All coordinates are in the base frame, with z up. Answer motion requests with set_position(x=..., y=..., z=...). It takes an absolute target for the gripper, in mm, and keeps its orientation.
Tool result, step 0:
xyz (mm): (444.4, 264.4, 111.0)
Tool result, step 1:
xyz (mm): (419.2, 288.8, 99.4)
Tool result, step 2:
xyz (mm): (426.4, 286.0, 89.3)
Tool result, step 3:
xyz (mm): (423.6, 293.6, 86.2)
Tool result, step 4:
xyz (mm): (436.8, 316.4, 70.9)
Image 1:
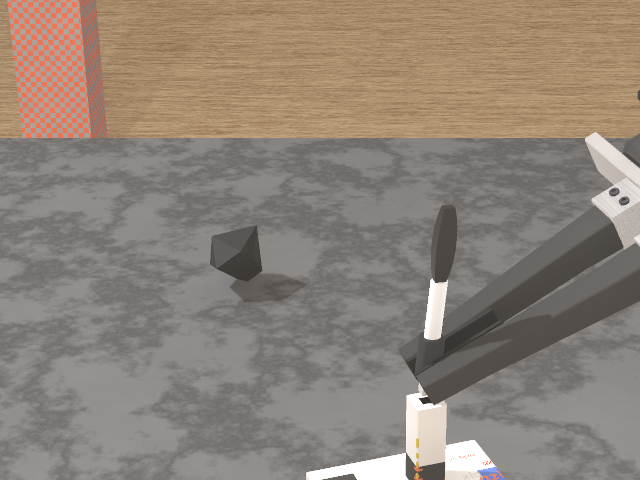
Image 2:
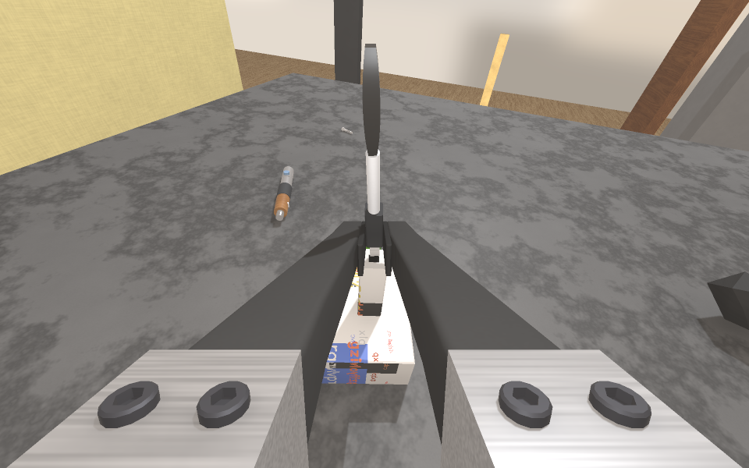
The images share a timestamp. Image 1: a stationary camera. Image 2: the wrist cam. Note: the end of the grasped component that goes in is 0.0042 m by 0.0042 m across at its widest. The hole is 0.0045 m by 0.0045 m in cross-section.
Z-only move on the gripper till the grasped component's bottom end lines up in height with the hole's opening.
set_position(x=436.8, y=316.4, z=67.6)
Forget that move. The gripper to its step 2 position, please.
set_position(x=426.4, y=286.0, z=89.3)
